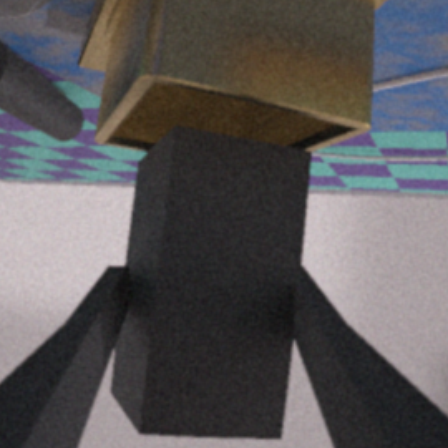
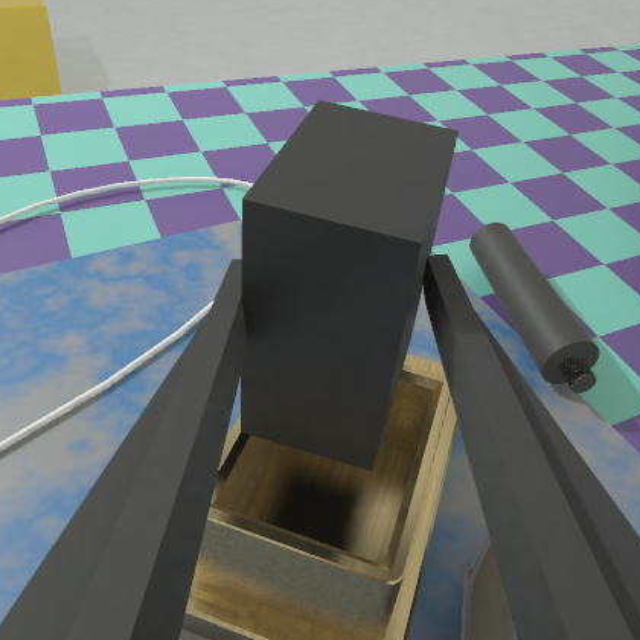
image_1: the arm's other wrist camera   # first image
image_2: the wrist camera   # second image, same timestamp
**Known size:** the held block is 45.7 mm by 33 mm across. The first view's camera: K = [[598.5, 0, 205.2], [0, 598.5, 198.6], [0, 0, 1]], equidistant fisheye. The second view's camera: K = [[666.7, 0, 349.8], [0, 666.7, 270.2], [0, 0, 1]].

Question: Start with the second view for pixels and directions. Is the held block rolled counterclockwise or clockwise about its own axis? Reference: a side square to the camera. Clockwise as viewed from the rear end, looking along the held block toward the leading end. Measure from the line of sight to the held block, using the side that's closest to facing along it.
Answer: clockwise
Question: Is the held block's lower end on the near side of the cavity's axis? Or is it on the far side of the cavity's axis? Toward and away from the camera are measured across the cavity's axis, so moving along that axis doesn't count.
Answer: far side
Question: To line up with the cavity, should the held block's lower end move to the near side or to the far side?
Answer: near side
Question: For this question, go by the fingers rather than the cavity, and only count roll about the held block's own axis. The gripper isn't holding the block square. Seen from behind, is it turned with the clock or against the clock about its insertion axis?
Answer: It's turned with the clock.
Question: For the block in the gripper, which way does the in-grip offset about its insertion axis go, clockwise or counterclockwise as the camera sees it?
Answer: clockwise
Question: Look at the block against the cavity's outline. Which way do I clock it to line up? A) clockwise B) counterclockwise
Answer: A
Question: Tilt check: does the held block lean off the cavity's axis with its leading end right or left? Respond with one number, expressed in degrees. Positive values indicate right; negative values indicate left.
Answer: 0
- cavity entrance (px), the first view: [214, 135]
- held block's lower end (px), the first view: [215, 156]
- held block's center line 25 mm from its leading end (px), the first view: [204, 252]
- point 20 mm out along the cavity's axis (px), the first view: [205, 220]
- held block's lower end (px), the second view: [332, 383]
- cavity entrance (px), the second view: [335, 436]
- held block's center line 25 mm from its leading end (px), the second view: [342, 314]
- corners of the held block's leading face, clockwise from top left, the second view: [301, 312], [410, 342], [372, 471], [240, 432]
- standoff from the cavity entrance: 1 mm
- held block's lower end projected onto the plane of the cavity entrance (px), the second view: [332, 386]
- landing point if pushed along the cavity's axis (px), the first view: [216, 151]
